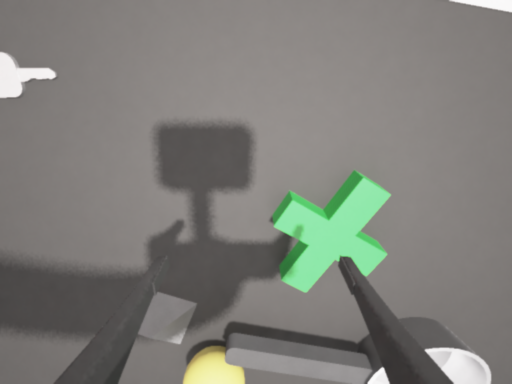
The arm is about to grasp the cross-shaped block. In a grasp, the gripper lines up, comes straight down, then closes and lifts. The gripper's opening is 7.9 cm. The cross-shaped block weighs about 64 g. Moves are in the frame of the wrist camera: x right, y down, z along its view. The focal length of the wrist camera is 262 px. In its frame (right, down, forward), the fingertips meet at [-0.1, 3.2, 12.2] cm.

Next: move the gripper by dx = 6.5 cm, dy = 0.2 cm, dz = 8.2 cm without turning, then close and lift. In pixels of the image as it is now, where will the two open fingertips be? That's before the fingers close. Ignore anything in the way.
[288, 235] and [389, 235]

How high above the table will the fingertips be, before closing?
0.9 cm

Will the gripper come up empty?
No.

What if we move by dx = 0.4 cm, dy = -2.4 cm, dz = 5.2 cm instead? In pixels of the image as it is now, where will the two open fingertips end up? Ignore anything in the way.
[200, 203] and [319, 203]

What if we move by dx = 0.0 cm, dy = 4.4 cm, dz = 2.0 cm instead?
[181, 332] and [326, 332]

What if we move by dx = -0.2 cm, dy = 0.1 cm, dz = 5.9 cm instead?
[194, 239] and [309, 239]

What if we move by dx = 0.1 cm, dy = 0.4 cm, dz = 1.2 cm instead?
[178, 262] and [333, 262]

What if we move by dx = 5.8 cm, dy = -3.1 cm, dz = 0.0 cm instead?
[293, 193] and [462, 193]

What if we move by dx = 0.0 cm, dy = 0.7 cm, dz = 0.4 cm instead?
[171, 274] and [336, 273]

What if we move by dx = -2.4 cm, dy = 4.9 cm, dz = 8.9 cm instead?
[175, 293] and [273, 292]
